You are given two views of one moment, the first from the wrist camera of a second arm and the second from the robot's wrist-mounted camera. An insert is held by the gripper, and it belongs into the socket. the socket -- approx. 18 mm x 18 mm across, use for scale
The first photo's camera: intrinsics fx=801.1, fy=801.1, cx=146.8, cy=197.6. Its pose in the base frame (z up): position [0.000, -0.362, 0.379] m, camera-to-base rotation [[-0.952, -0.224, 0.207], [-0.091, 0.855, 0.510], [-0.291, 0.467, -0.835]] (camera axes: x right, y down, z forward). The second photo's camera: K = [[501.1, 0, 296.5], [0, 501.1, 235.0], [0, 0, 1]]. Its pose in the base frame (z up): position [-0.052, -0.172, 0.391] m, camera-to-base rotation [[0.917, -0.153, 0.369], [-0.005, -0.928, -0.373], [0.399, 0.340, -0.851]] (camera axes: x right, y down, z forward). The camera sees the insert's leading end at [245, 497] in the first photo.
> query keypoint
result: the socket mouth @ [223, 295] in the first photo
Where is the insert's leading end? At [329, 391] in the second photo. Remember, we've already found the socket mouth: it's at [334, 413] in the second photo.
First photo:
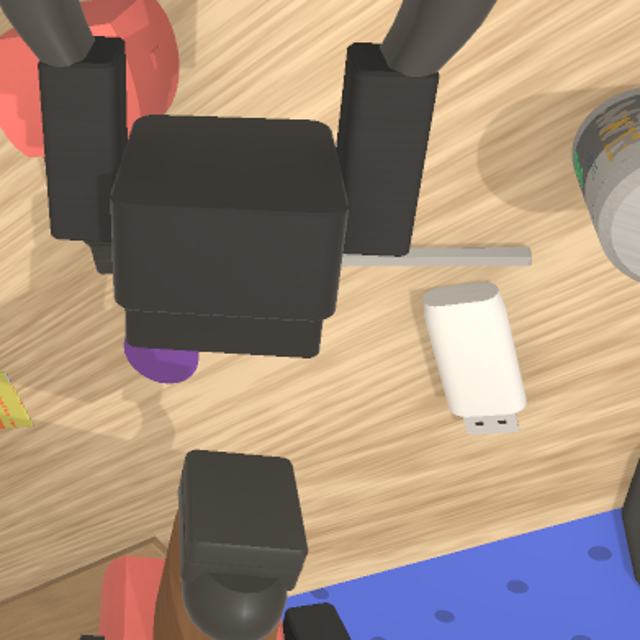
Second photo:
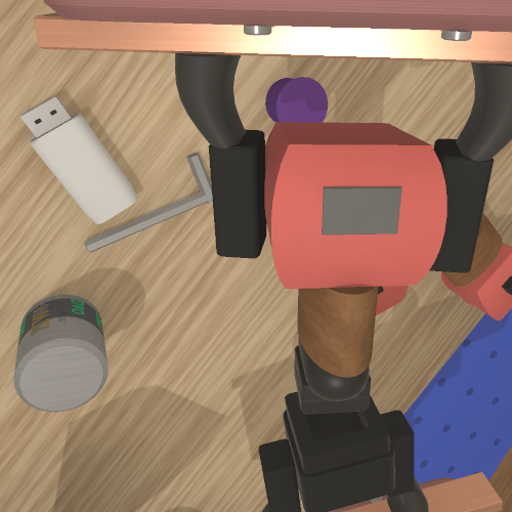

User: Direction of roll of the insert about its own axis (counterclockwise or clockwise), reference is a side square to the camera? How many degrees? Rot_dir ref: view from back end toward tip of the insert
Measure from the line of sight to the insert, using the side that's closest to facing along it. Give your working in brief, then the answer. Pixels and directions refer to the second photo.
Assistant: Across its tip, its midline runs from [298, 393] to [359, 390]
Square to the camera, that would run from [298, 389] to [360, 394]
So it's rolled about 12° counterclockwise
So: counterclockwise, 12°

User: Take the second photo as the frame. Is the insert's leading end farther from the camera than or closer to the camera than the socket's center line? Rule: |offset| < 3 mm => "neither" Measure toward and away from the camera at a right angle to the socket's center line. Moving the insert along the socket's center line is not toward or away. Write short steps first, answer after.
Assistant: The second photo: tip at [329, 391], socket at [334, 413]
The first photo: tip at [245, 497], socket at [223, 295]
Let g be the gap along the axis, d the offset away from the second photo's camera, and s the offset to the right in the second photo
s ≈ -0.8 mm
In the second photo it looks 5.7 mm out along the axis: 0.71 g + 0.7 d = 5.7
In the first photo it looks 30.3 mm out along the axis: 0.82 g - 0.56 d + 0.13 s = 30.3
Solving: g = 25.2 mm, d = -17.4 mm
So: closer

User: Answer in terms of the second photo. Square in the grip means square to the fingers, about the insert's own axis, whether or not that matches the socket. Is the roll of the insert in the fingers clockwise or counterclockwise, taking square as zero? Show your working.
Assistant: Across its tip, its midline runs from [298, 393] to [359, 390]
Square in the fingers, that would run from [298, 389] to [360, 394]
So it's rolled about 13° counterclockwise
So: counterclockwise

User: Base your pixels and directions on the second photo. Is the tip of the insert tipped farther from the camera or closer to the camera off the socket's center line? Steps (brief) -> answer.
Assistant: If it were straight, the insert would be seen about 48° from end-on
It's seen about 52° from end-on
Its back end leans 52 - 48 = 4° farther from the camera, so its tip points closer to the camera
So: closer

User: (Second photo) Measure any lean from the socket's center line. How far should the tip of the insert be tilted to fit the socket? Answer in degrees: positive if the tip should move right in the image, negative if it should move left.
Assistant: +7°

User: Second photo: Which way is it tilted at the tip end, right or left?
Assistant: left

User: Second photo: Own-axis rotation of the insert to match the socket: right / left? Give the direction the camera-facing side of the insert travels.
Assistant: right

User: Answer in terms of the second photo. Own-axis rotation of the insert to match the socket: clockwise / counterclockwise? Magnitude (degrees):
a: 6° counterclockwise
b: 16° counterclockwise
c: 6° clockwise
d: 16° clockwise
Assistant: a
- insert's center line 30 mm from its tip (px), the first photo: [212, 609]
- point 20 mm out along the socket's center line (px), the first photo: [219, 393]
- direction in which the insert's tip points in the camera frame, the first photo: [0.13, -0.84, -0.52]
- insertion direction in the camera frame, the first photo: [-0.01, -0.88, -0.47]
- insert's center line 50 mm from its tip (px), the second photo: [340, 217]
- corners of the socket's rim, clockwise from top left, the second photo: [300, 401], [351, 388], [370, 427], [314, 441]
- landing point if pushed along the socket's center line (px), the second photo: [335, 458]
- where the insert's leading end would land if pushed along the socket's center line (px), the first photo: [254, 368]

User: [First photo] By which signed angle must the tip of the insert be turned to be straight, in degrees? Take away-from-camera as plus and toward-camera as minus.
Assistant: +2°

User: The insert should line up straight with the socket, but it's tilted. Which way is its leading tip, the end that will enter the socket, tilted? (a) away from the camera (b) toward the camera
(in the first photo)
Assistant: b

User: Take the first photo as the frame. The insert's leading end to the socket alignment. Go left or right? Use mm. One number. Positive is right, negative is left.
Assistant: -5.0

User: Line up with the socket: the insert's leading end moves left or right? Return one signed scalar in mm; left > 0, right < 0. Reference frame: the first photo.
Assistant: 5.0
